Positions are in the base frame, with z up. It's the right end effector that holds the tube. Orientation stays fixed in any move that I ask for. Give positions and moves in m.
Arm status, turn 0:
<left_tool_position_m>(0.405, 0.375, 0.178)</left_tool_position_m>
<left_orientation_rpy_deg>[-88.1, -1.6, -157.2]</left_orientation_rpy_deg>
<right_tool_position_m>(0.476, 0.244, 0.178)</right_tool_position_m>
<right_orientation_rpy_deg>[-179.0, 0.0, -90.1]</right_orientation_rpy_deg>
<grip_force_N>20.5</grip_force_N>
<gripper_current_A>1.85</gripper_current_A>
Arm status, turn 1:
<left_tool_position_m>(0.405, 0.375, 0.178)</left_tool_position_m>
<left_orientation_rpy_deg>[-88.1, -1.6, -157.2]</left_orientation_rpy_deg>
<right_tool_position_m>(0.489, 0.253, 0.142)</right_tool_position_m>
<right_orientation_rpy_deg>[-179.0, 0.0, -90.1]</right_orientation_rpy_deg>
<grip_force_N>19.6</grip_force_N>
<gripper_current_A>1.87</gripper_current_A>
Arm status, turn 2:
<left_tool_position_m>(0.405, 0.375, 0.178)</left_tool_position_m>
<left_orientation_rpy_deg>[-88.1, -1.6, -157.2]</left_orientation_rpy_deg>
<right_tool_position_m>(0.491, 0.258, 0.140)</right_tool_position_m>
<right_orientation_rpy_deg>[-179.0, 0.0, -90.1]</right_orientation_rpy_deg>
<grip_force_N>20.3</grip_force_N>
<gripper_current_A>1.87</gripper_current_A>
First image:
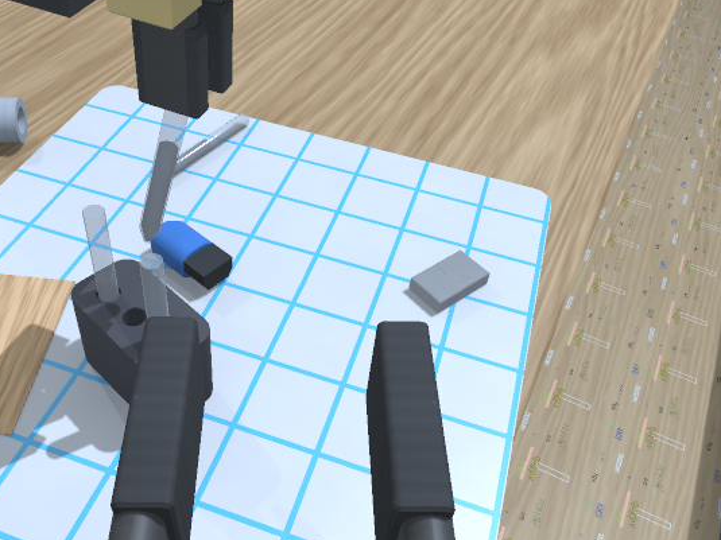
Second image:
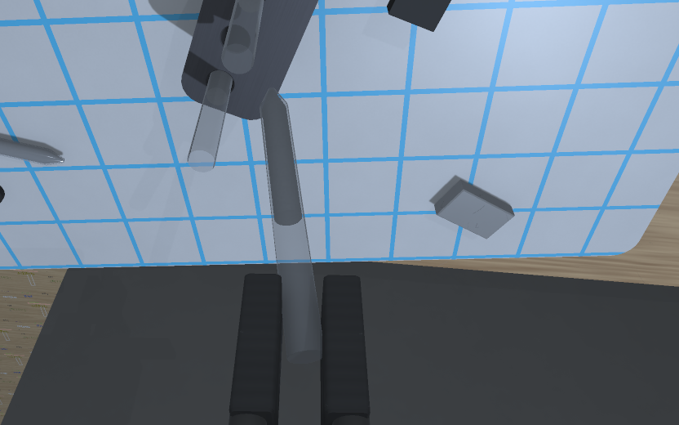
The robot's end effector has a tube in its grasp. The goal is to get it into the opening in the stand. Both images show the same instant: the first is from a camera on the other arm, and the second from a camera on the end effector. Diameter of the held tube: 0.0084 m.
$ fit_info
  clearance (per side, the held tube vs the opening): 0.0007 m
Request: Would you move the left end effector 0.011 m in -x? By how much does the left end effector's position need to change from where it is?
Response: (-0.011, 0.000, 0.000)
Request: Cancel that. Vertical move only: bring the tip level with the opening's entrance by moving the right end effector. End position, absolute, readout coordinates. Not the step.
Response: (0.491, 0.258, 0.109)
